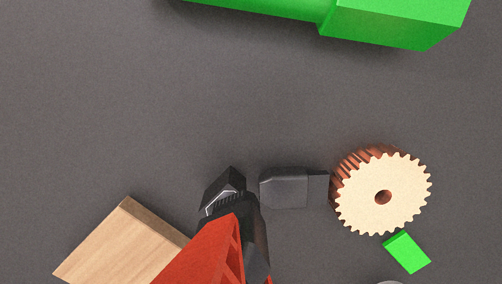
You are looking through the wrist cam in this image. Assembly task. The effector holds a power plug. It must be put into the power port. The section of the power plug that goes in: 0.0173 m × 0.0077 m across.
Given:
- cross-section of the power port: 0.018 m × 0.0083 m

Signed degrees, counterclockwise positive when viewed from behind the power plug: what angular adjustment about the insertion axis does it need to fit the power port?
+21

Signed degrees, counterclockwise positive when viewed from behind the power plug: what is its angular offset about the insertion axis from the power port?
-21

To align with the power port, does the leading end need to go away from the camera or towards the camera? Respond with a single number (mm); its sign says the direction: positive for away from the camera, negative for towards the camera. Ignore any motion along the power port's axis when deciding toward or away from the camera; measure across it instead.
12.9

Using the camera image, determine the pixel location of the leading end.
(234, 203)

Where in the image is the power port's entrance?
(222, 205)

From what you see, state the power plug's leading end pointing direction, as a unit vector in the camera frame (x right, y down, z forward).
[-0.03, -0.32, 0.95]

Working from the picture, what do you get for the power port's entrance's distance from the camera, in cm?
10.6 cm

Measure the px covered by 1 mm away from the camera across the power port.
1.8

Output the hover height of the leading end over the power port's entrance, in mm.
16.0

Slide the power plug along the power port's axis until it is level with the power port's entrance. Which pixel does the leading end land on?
(235, 181)
